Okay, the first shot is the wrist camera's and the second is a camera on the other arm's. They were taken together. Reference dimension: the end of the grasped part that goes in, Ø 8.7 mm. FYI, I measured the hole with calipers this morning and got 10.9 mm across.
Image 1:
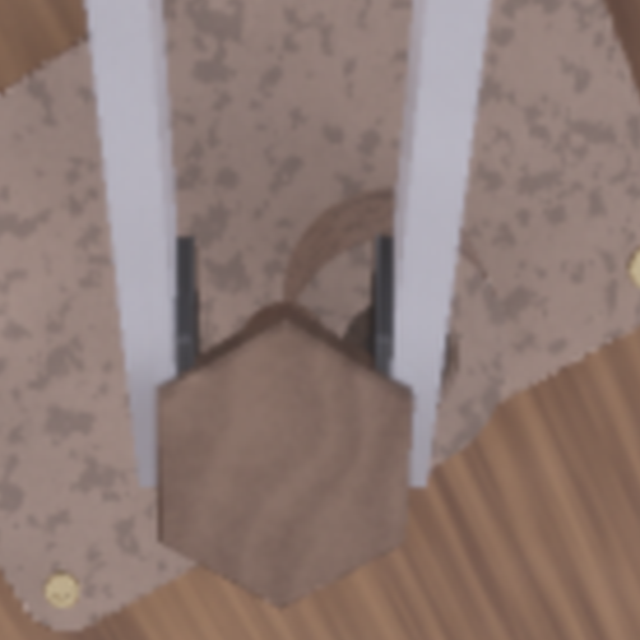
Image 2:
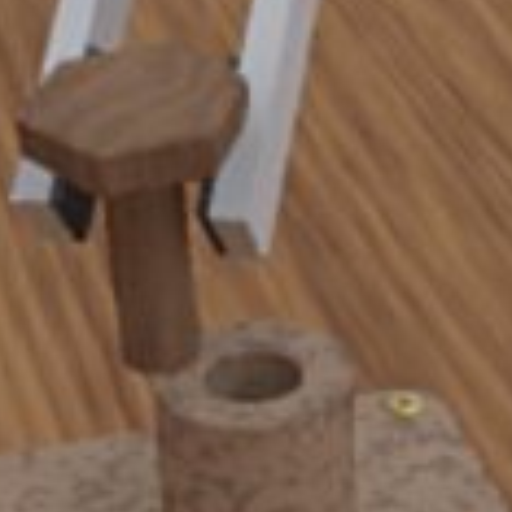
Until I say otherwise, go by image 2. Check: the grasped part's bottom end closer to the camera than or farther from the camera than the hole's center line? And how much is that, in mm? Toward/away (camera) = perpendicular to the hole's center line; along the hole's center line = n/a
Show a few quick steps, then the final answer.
Image 2: tip at (161, 352), hole at (252, 372)
Image 1: tip at (284, 348), hole at (395, 359)
Let g be the gap along the axis, d the offset away from image 2's camera, and s the offset to the right in image 2
s ≈ -9.8 mm
In image 2 it looks 2.7 mm out along the axis: 0.85 g + 0.53 d + 0.01 s = 2.7
In image 1 it looks -3.7 mm out along the axis: 0.22 g - 0.97 d - 0.05 s = -3.7
Solving: g = 0.5 mm, d = 4.4 mm
Final answer: 4.4 mm farther
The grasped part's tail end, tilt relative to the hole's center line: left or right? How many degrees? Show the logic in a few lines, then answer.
Tip at (161, 352)
30 mm back along its center line: (135, 118)
If it were straight, that would be at (143, 106)
The difference has a component of 8.6 px left
At about 9.74 px/mm, that's 8.6 / 9.74 = 0.9 mm
Its tail end leans asin(0.9 / 30) = 2° that way, so its tip points right
Final answer: 2° left
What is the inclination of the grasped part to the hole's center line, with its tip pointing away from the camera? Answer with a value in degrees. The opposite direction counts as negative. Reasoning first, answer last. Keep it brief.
Tip at (161, 352)
30 mm back along its center line: (135, 118)
If it were straight, that would be at (143, 106)
The difference has a component of 10.2 px closer to the camera
At about 4.07 px/mm, that's 10.2 / 4.07 = 2.5 mm
Its tail end leans asin(2.5 / 30) = 5° that way, so its tip points farther from the camera
Final answer: +5
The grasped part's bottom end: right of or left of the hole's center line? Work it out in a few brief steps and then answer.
Tip at (161, 352), hole at (252, 372)
Gap along the axis ≈ 0.5 mm
Pushed straight in, it lands at (161, 356)
Its miss has a component of 89.9 px left
Scale that way ≈ 9.17 px/mm
Offset = 89.9 / 9.17 = 9.8 mm
Final answer: Left
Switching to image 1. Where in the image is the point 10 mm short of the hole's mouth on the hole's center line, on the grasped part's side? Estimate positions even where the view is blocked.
(400, 384)
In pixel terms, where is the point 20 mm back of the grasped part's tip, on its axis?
(283, 420)
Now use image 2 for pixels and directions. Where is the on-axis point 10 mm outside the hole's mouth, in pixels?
(248, 293)
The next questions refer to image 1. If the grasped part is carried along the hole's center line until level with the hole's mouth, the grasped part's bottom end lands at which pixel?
(284, 347)
